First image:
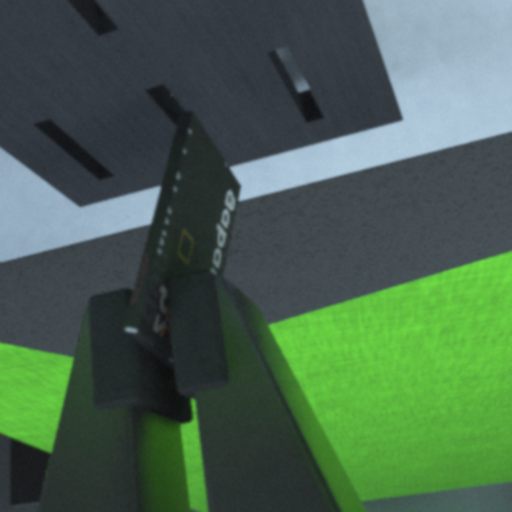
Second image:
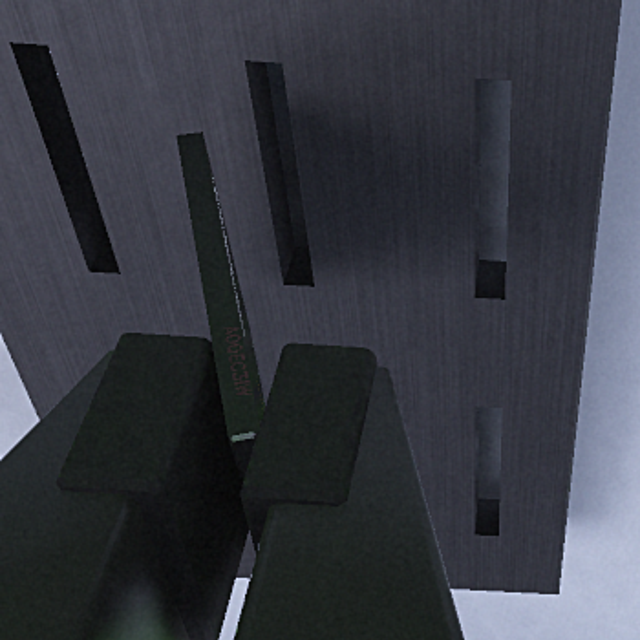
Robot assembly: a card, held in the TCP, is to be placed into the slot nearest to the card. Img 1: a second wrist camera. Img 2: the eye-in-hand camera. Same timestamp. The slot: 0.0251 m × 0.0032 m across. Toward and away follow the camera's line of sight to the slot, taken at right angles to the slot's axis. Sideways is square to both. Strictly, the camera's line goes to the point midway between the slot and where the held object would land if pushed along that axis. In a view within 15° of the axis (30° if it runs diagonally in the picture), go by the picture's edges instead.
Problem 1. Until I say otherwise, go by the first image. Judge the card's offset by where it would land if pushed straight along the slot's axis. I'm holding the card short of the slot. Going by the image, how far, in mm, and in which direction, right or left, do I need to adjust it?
4 mm, left
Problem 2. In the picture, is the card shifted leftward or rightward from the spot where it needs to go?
It's shifted rightward.
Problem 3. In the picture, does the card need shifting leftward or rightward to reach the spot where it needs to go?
It needs shifting leftward.
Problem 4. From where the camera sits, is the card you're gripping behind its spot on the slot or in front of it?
In front
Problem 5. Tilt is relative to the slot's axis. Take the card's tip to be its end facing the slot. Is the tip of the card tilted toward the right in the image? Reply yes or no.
yes
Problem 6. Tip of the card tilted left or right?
Right
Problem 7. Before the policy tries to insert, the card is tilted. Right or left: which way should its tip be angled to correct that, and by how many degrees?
Left, 20 degrees
